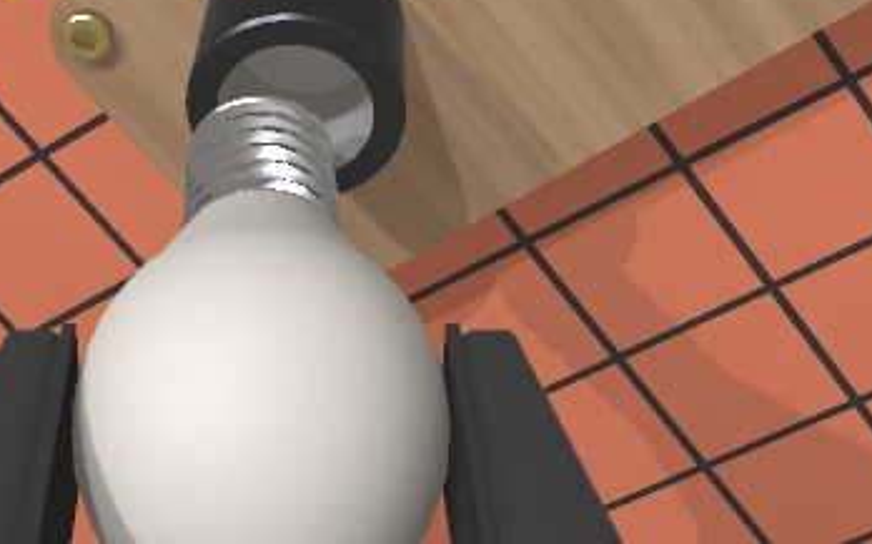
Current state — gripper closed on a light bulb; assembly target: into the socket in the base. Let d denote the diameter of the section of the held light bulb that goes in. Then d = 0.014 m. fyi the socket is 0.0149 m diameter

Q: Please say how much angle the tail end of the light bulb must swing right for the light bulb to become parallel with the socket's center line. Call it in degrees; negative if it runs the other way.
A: -5
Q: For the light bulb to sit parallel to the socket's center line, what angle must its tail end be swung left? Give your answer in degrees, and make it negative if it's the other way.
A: 5
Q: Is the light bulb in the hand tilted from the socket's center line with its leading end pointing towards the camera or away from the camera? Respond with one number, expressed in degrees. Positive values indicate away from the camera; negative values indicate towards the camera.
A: 0
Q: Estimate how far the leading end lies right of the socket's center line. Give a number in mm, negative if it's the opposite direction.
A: -3
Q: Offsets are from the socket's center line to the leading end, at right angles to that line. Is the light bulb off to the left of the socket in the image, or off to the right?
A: It's off to the left.
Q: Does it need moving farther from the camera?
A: No.
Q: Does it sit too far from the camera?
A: Yes.
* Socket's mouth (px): [294, 112]
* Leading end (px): [260, 152]
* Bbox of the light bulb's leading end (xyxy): [189, 92, 332, 210]
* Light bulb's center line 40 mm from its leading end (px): [260, 536]
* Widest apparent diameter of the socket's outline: 156 px
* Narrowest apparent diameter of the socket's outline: 130 px
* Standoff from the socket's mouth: 3 mm
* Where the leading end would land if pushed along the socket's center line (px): [263, 132]
